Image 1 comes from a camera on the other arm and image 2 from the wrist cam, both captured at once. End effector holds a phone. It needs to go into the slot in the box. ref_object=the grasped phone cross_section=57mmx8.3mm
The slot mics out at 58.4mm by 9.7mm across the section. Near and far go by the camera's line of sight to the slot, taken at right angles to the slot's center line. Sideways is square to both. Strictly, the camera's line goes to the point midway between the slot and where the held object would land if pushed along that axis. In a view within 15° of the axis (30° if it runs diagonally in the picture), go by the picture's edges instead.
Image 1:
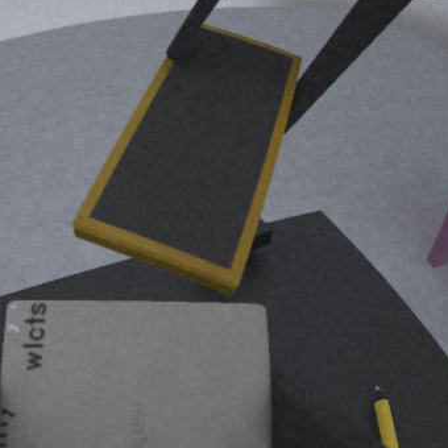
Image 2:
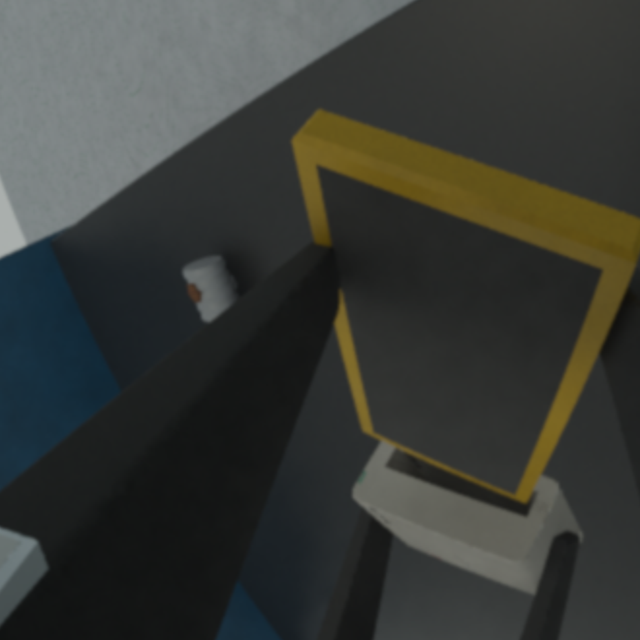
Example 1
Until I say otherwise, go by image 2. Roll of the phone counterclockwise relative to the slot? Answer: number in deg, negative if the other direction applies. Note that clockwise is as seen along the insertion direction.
+1
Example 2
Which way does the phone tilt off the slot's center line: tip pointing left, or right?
Left
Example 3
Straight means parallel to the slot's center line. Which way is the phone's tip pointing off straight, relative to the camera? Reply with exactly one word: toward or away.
away
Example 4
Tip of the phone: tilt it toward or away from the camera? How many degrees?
Toward, 18°
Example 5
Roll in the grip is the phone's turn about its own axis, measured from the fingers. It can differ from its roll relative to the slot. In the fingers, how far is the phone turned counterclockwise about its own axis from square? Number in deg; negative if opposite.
-22
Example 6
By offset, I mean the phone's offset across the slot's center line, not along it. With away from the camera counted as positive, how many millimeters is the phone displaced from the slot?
-4 mm
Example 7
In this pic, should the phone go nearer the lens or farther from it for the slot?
Farther
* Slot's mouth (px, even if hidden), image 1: [138, 324]
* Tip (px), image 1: [151, 261]
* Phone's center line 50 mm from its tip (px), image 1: [198, 152]
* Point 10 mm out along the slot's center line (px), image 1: [138, 293]
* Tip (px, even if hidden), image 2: [448, 458]
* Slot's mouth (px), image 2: [457, 479]
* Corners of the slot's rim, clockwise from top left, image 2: [396, 445], [539, 491], [527, 517], [384, 466]
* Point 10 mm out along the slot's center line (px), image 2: [448, 468]
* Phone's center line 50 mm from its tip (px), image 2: [451, 396]
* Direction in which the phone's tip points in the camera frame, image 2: [0.01, 0.66, 0.75]
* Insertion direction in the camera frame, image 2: [0.34, 0.72, 0.60]
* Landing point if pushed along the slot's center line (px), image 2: [468, 484]
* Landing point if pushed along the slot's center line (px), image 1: [152, 324]
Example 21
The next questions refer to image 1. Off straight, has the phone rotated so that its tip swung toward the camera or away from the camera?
Toward the camera
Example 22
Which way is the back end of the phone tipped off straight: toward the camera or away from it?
The back end is tipped away from the camera.
